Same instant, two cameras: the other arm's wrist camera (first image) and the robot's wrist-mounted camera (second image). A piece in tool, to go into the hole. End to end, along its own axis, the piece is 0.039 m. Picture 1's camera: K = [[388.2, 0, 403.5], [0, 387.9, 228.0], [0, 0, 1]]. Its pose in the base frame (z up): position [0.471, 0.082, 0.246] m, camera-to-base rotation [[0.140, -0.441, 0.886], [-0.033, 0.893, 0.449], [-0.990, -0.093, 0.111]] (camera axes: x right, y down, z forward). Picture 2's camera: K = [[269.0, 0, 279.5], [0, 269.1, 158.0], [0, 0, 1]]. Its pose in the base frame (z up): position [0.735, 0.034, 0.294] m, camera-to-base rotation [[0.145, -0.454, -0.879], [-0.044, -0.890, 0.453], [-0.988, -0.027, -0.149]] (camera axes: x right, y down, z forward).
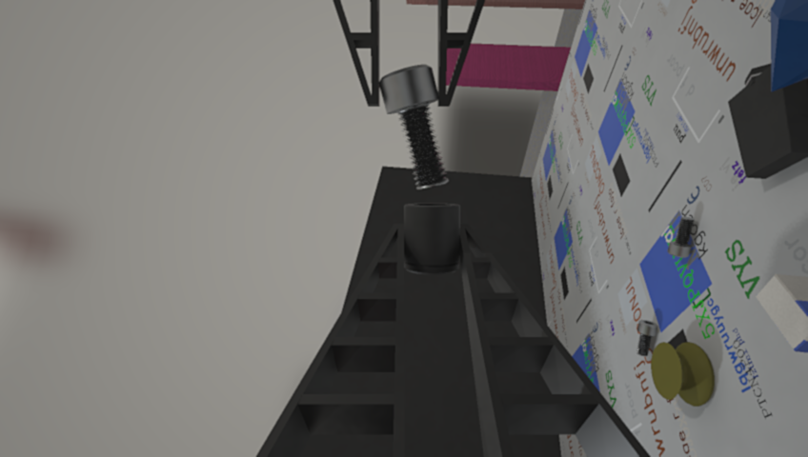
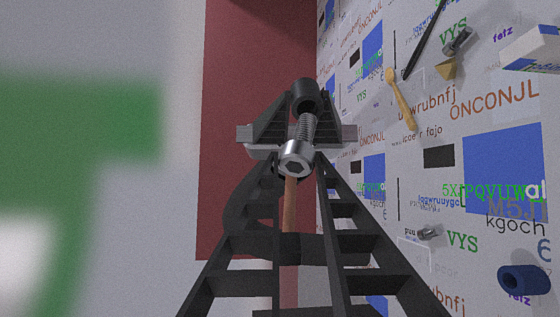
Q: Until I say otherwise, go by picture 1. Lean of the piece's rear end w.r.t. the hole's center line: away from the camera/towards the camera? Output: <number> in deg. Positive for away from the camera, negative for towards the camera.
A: -7
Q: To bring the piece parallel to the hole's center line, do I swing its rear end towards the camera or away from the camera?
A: away
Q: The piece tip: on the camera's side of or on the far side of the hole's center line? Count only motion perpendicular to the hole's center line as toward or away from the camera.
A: camera's side
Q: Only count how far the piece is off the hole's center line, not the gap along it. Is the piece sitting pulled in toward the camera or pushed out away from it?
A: Pulled in toward the camera, 3.0 mm.
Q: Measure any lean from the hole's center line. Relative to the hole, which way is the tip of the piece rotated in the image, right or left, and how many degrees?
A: Right, 15 degrees
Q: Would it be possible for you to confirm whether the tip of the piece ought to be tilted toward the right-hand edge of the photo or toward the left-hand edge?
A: It ought to be tilted toward the left-hand edge.
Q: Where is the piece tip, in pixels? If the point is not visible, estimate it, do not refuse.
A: (432, 185)
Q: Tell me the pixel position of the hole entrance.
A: (432, 204)
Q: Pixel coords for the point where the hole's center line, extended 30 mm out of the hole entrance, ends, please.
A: (432, 120)
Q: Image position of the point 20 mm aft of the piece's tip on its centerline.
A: (418, 129)
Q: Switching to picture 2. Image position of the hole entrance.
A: (307, 109)
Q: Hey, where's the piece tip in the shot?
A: (308, 119)
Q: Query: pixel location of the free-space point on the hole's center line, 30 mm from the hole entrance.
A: (312, 139)
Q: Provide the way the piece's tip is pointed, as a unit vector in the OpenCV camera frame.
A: [0.25, -0.73, 0.64]
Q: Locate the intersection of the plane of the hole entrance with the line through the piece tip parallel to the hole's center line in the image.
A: (307, 113)
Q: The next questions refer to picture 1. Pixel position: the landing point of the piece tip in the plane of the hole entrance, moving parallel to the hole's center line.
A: (432, 205)
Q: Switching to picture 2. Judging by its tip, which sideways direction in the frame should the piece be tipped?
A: Left
